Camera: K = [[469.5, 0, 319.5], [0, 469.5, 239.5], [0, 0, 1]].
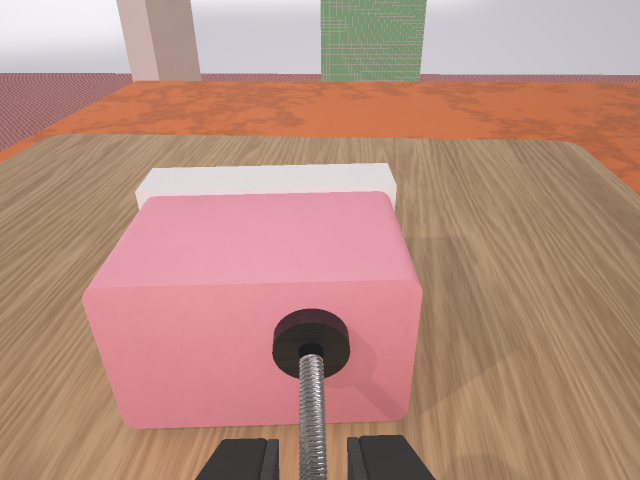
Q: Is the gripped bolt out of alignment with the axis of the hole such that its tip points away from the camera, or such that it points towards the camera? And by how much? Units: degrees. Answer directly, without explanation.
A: 11° towards
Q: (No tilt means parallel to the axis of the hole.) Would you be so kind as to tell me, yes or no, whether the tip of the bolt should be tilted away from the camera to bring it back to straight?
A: Yes
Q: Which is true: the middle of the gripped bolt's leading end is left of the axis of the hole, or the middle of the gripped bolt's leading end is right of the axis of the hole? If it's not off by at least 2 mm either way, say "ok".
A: ok
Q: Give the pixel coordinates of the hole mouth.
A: (311,352)
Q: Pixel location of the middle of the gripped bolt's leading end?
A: (311,360)
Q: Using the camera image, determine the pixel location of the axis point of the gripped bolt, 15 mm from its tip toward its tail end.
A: (312,418)
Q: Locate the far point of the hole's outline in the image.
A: (311,362)
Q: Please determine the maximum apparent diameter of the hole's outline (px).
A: 26
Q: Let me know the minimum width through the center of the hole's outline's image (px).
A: 19
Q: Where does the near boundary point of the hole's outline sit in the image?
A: (311,342)
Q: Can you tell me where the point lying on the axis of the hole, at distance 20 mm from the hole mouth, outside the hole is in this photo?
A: (312,419)
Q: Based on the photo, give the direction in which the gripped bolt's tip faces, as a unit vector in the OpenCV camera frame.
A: [-0.03, -0.67, 0.75]
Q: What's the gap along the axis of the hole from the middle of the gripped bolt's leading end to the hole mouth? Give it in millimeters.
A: 3 mm
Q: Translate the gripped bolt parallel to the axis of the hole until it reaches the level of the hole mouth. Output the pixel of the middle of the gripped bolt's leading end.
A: (311,352)
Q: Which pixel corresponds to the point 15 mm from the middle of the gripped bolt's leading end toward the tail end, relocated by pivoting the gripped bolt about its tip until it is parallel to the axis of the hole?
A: (312,410)
